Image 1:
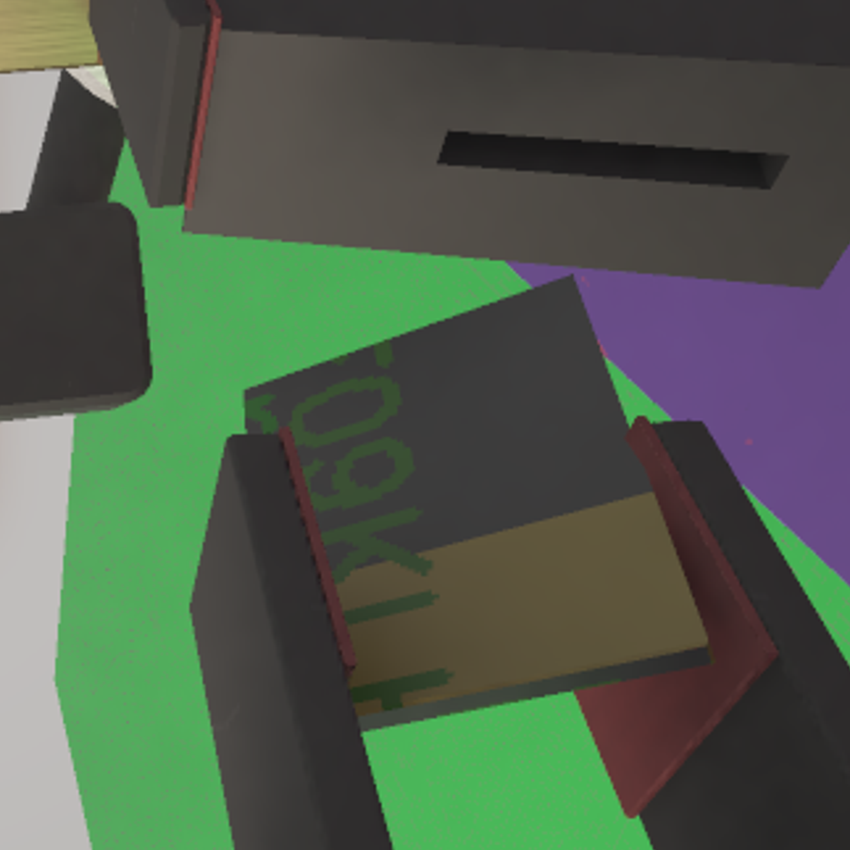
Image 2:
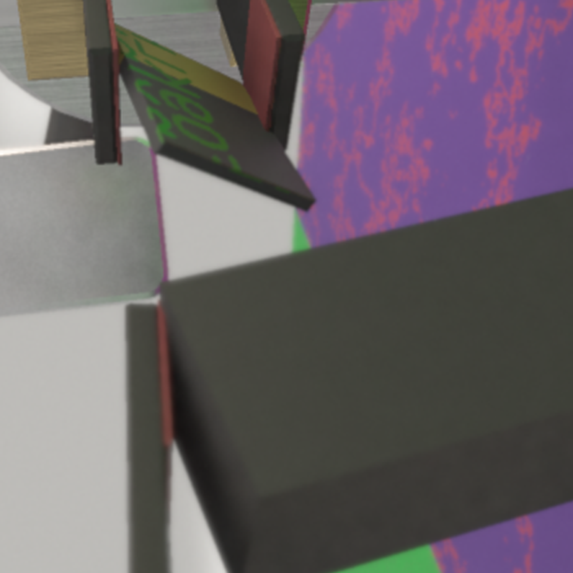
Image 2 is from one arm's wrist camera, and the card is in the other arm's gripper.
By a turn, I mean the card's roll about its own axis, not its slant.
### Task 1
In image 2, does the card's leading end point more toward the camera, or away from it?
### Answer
toward

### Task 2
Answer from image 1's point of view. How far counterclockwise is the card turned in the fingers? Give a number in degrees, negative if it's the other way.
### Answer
+32
